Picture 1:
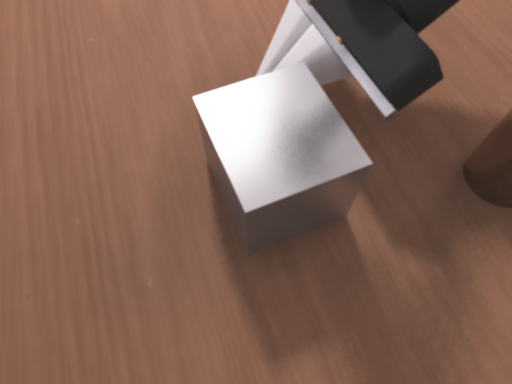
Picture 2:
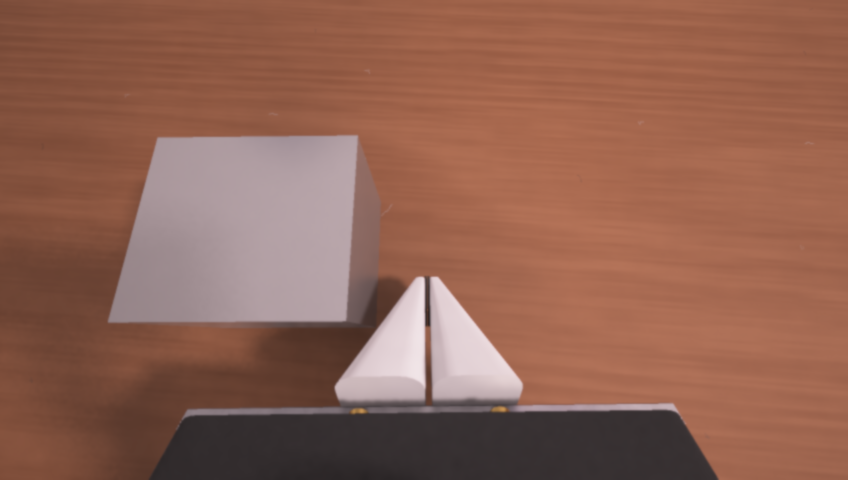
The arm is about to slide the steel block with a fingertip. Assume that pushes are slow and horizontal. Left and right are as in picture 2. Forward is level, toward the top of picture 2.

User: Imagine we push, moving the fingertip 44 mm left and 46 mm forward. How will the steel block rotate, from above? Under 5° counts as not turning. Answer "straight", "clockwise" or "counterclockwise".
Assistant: counterclockwise

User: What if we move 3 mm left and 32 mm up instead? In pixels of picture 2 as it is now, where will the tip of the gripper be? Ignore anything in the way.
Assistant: (416, 268)
